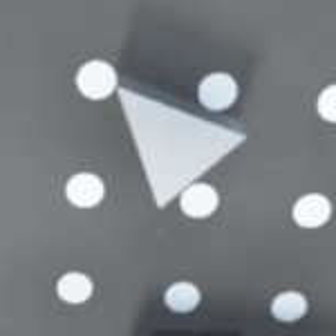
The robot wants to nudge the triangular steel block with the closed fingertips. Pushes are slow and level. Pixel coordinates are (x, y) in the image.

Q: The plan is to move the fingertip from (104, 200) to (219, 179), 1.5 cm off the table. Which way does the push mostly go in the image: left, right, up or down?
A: right

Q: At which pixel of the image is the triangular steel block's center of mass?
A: (172, 136)

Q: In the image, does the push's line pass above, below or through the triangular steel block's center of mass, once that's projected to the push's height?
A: Below it

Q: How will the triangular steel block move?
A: It slides, and turns counterclockwise by about 60° (seen from above).
